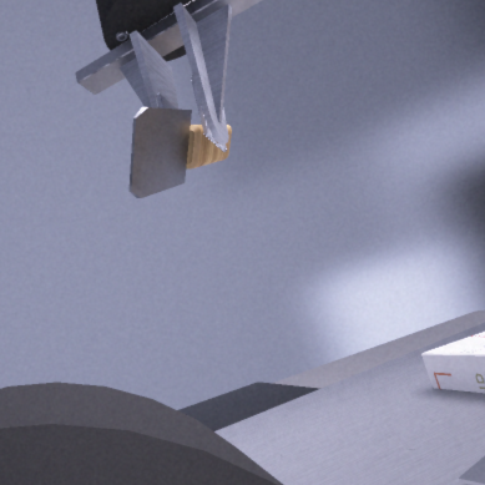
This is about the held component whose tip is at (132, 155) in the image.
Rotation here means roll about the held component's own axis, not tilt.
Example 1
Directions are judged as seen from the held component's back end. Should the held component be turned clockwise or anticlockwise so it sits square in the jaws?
clockwise
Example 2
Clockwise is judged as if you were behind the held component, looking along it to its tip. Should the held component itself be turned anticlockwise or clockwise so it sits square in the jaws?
clockwise
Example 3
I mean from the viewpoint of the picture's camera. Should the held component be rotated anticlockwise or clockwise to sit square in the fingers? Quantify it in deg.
26° anticlockwise
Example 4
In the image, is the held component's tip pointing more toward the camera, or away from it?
toward
